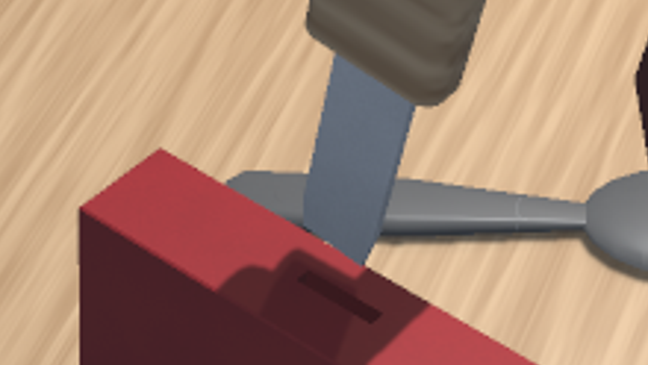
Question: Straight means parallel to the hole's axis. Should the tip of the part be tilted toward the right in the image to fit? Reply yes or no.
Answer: yes

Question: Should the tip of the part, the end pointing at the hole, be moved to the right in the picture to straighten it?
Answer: Yes

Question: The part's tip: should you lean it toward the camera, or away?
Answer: toward

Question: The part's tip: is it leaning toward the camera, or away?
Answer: away

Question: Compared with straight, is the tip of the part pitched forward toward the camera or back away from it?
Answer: The tip is pitched back away from the camera.

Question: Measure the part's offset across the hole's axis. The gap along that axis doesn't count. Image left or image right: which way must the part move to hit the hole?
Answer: Image right

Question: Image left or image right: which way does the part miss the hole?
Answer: Image left

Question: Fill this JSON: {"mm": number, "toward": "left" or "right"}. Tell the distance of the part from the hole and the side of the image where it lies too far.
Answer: {"mm": 1.9, "toward": "left"}

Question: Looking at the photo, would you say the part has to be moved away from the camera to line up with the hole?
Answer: No
